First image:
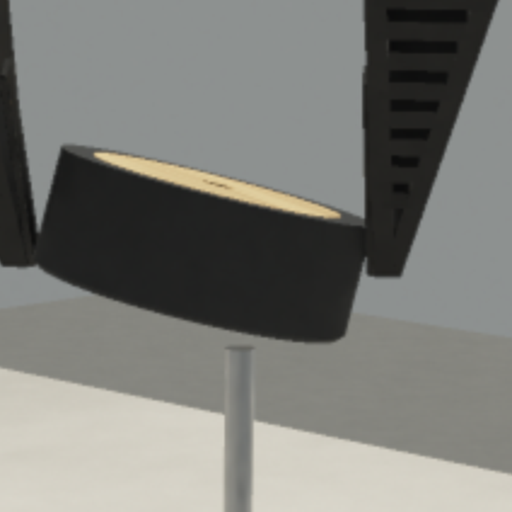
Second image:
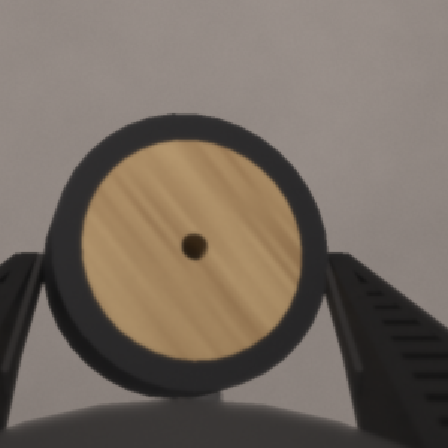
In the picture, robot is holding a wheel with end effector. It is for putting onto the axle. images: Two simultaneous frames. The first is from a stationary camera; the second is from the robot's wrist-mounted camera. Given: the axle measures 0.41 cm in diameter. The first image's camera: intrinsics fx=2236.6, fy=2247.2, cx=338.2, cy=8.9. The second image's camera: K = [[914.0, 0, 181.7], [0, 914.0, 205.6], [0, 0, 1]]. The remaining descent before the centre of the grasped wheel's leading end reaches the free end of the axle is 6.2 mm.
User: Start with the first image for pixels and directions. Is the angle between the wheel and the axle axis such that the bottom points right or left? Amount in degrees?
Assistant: Left, 13 deg
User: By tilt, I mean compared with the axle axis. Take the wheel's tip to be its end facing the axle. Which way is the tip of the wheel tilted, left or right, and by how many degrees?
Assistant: Left, 13 degrees
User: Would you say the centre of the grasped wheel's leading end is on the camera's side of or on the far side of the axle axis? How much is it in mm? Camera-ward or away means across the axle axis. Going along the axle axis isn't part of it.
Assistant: Far side, 1.8 mm
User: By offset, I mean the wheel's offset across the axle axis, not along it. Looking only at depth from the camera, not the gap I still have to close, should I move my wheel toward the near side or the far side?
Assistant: Toward the near side.
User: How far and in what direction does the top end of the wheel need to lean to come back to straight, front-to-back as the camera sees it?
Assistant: 2° toward the camera
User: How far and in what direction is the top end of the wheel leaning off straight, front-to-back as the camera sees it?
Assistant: 2° away from the camera
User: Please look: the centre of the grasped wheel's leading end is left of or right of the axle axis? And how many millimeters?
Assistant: Left, 7.2 mm
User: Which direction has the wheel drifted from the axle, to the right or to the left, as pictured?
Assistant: It has drifted to the left.
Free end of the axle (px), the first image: [240, 347]
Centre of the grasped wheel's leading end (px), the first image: [188, 300]
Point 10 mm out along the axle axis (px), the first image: [241, 275]
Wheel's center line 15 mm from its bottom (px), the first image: [215, 194]
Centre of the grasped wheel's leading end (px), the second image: [171, 268]
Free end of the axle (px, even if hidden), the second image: [213, 278]
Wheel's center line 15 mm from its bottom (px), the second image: [192, 248]
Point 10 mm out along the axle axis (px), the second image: [215, 270]
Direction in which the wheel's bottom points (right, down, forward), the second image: [-0.23, 0.27, 0.94]
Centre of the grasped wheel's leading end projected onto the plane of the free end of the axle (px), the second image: [172, 273]
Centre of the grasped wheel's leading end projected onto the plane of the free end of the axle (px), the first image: [187, 345]
